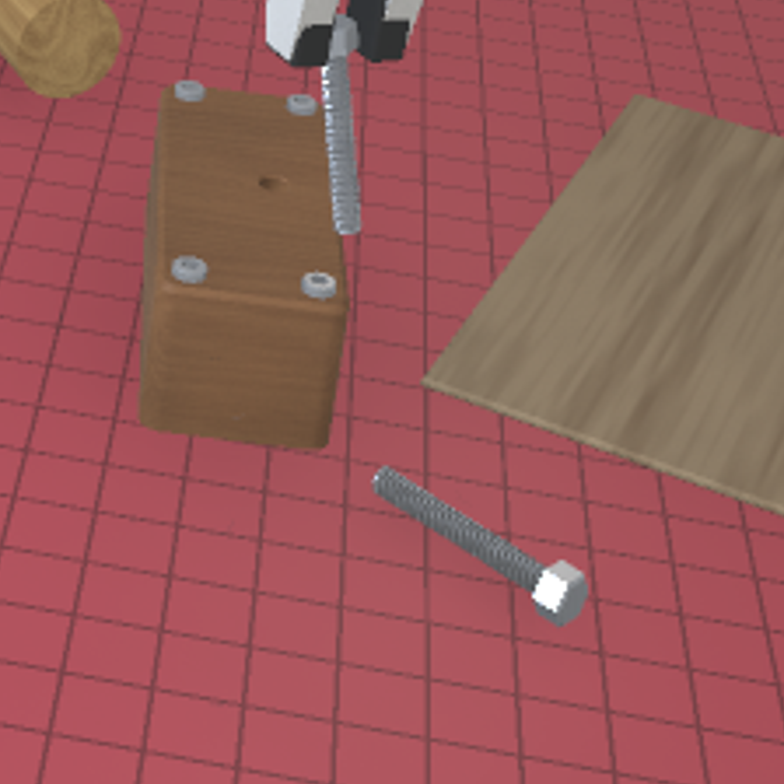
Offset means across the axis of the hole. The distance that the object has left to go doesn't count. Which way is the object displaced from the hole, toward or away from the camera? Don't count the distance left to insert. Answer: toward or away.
toward
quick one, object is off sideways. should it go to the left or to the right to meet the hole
to the left
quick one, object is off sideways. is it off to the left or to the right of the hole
to the right
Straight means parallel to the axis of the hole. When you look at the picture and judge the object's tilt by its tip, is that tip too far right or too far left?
The tip is too far right.
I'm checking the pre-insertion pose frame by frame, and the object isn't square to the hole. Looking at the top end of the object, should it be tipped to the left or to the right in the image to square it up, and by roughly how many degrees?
To the right, about 12.3°
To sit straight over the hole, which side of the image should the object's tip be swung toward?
Left
